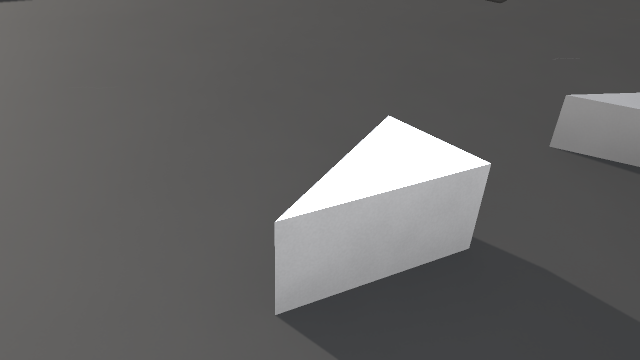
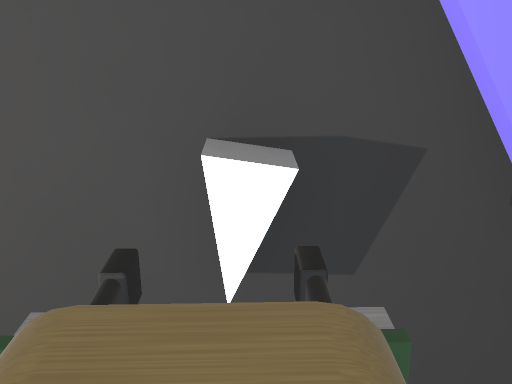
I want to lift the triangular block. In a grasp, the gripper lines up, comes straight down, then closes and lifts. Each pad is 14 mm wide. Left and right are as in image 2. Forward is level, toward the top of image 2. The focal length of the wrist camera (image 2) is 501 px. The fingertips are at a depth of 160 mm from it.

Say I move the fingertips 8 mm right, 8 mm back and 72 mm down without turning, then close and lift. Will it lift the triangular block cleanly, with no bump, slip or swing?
Yes

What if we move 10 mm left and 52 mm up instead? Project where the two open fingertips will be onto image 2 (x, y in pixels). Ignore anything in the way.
(46, 382) and (270, 378)
